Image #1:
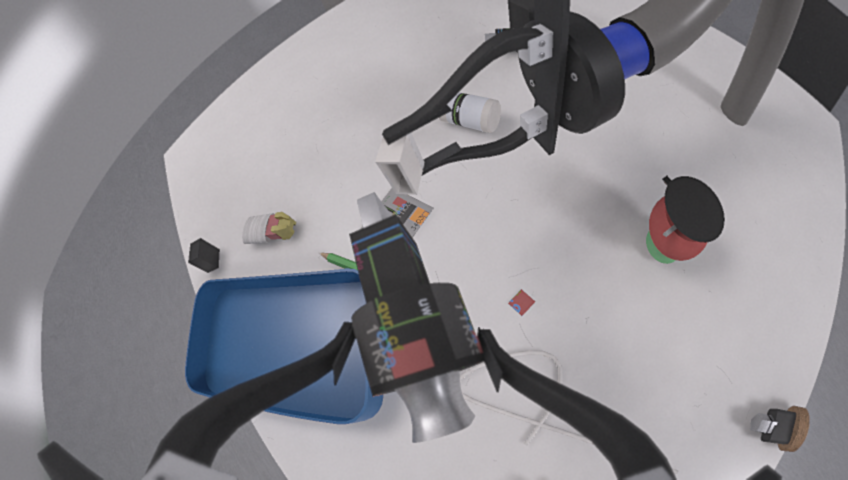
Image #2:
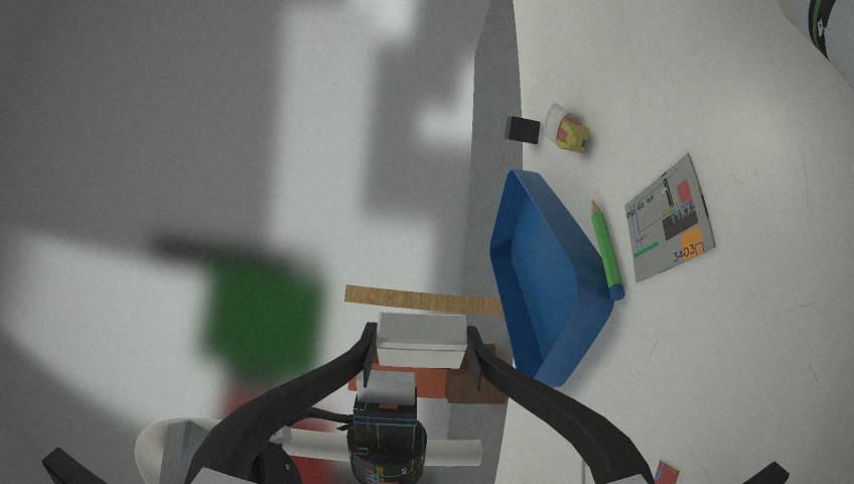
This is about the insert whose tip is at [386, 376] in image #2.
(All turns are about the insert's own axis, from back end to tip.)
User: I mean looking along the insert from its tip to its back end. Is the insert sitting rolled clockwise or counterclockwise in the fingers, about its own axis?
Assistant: Clockwise
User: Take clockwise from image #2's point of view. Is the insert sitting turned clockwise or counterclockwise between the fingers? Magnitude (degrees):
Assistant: Clockwise, 18°
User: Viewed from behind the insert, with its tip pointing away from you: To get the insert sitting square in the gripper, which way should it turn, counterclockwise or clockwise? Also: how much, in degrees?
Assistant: Clockwise, 18°
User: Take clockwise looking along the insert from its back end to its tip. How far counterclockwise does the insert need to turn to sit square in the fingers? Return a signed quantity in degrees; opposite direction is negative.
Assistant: -18
